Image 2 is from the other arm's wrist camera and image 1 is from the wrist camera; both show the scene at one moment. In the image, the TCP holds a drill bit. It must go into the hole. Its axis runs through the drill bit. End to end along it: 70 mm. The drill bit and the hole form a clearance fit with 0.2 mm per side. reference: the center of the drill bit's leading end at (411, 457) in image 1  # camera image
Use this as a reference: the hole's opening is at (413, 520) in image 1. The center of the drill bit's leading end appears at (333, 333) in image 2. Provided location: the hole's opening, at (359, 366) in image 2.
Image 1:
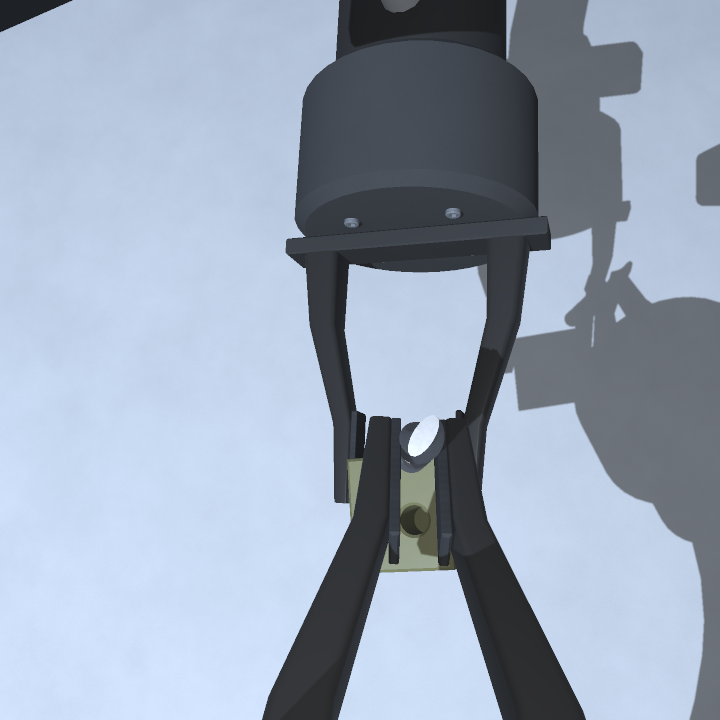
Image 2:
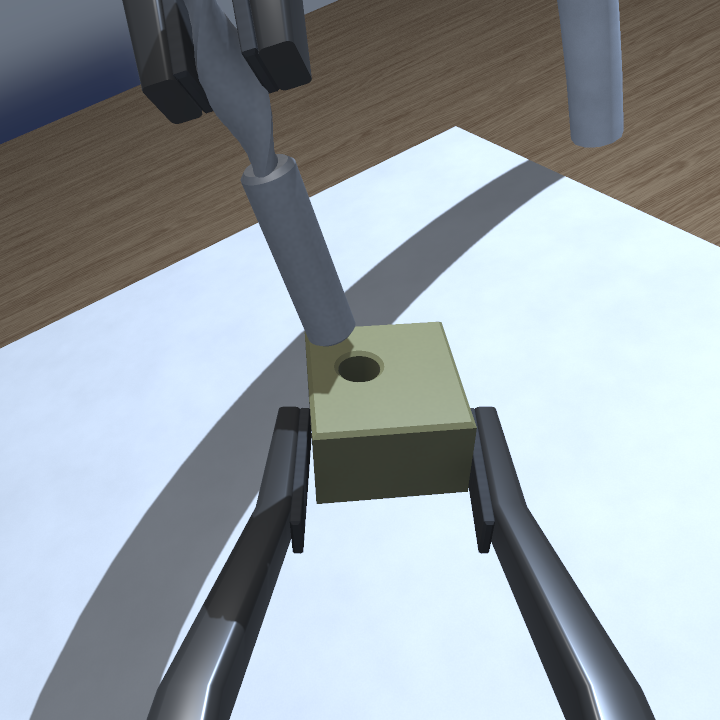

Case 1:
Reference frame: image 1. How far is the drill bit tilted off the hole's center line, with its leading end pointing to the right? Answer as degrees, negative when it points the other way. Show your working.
Leading end at (411, 457)
50 mm back along its center line: (418, 443)
If it were straight, that would be at (350, 441)
The difference has a component of 65.9 px to the right
At about 4.63 px/mm, that's 65.9 / 4.63 = 14.2 mm
Its tail end leans asin(14.2 / 50) = 16° that way, so its leading end points to the left
=> -16
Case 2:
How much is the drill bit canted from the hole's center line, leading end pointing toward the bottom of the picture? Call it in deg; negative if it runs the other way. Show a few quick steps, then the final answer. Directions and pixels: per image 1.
Leading end at (411, 457)
50 mm back along its center line: (418, 443)
If it were straight, that would be at (350, 441)
The difference has a component of 3.7 px toward the bottom of the picture
At about 4.85 px/mm, that's 3.7 / 4.85 = 0.8 mm
Its tail end leans asin(0.8 / 50) = 1° that way, so its leading end points toward the top of the picture
=> -1
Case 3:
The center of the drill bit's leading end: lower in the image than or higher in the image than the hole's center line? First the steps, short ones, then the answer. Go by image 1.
Leading end at (411, 457), hole at (413, 520)
Gap along the axis ≈ 21.1 mm
Pushed straight in, it lands at (429, 462)
Its miss has a component of 57.7 px toward the top of the picture
Scale that way ≈ 3.39 px/mm
Offset = 57.7 / 3.39 = 17.0 mm
=> higher
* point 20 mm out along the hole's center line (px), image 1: (395, 521)
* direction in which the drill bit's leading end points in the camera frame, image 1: [0.04, 0.19, 0.98]
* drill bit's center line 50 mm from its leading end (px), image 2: (213, 33)
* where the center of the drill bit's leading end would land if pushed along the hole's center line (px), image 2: (335, 423)
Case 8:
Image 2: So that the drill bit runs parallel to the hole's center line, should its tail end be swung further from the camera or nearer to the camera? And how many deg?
nearer, 1°
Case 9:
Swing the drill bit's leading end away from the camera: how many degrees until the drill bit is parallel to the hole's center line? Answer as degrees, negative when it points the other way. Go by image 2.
1
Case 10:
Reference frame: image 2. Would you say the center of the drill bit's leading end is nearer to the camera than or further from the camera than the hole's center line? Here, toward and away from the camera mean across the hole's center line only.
nearer
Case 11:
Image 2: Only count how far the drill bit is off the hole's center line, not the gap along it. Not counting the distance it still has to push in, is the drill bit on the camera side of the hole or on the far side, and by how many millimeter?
On the camera side, 17.1 mm.
